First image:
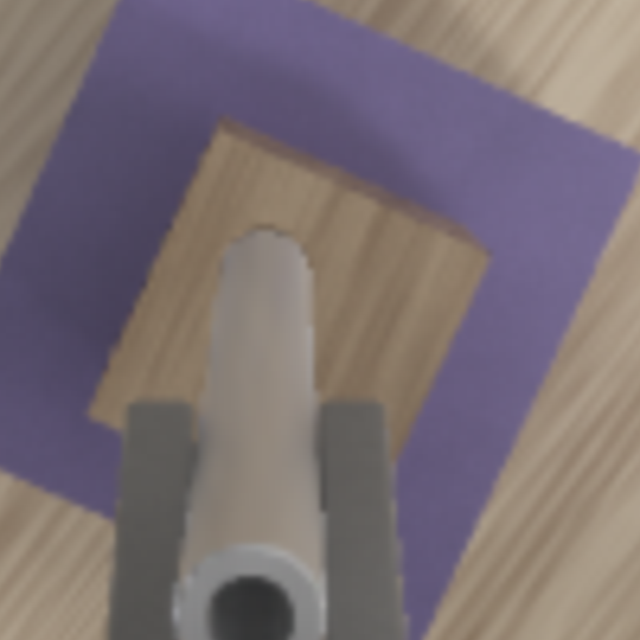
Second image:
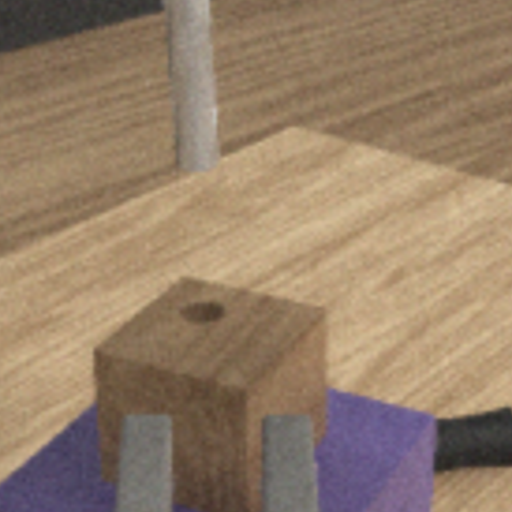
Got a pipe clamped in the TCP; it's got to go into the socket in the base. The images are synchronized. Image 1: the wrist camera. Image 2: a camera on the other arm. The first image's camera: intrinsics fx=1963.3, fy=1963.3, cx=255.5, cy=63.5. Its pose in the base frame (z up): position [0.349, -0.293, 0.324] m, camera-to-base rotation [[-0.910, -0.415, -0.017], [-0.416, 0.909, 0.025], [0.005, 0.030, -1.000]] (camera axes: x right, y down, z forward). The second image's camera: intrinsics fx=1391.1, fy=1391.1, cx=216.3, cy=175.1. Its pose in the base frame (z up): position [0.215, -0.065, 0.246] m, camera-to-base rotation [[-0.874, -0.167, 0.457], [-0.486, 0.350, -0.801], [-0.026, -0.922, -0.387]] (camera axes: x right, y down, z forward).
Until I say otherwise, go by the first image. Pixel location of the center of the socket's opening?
(263, 268)
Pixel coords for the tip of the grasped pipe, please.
(264, 274)
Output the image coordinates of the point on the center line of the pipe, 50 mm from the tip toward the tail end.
(256, 462)
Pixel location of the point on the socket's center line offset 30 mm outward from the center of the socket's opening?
(266, 313)
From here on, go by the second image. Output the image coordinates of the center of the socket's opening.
(201, 310)
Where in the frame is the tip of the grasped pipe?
(197, 162)
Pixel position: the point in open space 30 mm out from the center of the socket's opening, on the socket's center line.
(196, 165)
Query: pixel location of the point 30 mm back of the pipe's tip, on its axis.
(187, 12)
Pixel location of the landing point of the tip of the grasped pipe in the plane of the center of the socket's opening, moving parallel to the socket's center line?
(201, 301)
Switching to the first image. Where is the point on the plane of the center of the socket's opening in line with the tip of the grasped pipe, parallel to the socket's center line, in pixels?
(261, 236)
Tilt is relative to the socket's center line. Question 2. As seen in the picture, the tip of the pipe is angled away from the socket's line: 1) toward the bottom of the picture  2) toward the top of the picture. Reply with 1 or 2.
2
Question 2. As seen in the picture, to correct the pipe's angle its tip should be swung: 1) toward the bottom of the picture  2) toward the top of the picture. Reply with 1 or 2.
1
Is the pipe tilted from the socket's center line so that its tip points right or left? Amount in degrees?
Right, 1°
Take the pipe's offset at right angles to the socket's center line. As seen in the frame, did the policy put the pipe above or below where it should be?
Above
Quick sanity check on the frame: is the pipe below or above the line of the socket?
Above
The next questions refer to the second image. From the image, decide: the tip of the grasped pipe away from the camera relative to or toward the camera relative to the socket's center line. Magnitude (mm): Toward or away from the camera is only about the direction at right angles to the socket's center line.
Away, 3 mm
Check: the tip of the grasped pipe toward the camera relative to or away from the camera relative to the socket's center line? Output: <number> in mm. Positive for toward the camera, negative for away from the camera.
-3
